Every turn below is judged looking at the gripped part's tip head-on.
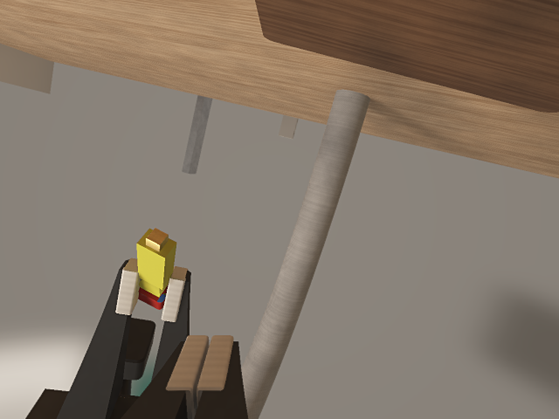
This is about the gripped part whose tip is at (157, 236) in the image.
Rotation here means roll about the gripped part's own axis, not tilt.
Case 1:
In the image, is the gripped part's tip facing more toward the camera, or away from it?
toward
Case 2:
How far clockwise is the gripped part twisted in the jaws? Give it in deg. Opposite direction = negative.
18.6
